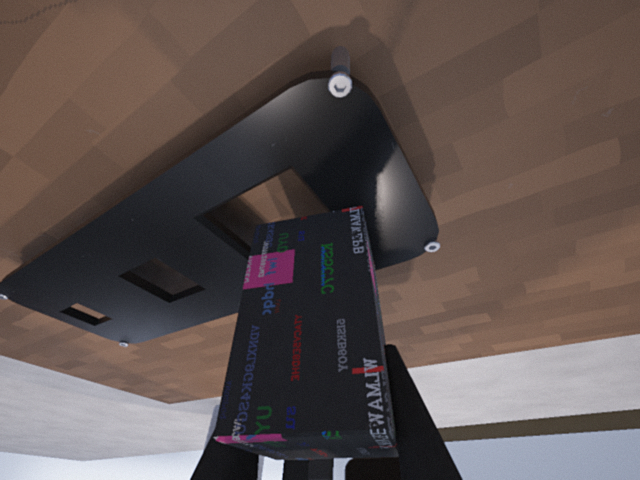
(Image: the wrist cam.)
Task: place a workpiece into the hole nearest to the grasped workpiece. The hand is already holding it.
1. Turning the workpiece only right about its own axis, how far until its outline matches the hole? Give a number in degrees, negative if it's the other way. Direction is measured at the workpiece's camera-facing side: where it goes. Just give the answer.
-18.7
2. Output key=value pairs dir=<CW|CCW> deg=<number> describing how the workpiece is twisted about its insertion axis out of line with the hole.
dir=CW deg=18.7
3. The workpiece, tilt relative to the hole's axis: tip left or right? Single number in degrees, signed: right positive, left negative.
-2.6
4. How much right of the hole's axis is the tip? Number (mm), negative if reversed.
16.3
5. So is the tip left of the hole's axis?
no
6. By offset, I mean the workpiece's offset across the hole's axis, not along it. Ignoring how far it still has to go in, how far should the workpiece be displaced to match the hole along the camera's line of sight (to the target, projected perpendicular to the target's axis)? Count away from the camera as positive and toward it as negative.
-4.7 mm
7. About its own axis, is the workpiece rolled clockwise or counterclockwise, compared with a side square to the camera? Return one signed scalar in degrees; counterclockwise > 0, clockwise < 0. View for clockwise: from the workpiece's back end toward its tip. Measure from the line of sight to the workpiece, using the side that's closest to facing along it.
14.2
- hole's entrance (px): (279, 233)
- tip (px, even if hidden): (320, 248)
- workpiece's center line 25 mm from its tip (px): (320, 306)
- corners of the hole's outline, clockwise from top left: (200, 219), (290, 172), (353, 246), (272, 275)
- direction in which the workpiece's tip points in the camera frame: [0.00, -0.74, 0.67]
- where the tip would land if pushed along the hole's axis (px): (320, 246)
